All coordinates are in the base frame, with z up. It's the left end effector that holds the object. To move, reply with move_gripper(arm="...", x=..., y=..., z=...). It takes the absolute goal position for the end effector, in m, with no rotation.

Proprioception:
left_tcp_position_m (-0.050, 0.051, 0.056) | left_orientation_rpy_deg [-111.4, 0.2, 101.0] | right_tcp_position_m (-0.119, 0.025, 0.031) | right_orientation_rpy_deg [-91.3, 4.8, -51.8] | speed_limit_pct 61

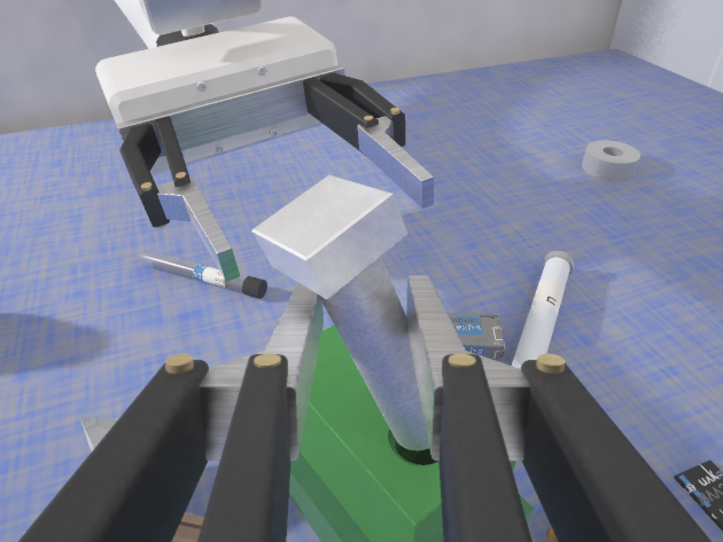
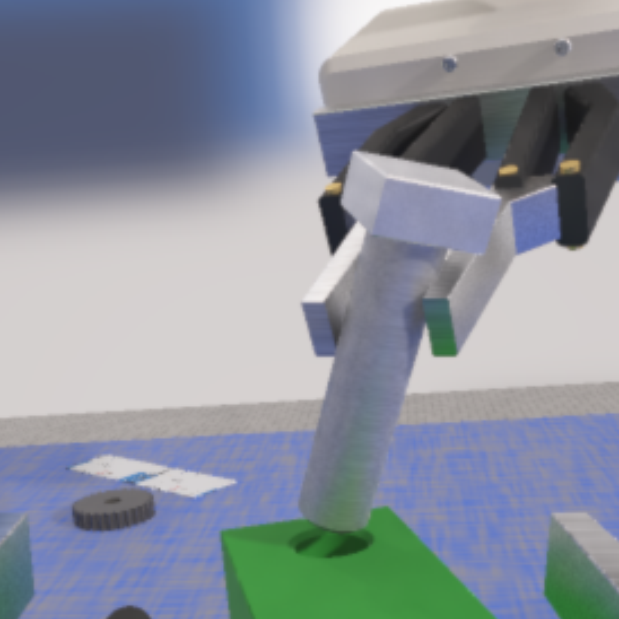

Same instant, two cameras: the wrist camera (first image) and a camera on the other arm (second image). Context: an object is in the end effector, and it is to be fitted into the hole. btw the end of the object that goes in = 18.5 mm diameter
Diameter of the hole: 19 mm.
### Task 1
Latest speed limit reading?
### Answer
61%
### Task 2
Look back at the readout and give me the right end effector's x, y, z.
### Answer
(-0.119, 0.025, 0.031)
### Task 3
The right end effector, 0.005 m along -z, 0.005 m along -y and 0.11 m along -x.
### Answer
move_gripper(arm="right", x=-0.229, y=0.020, z=0.026)
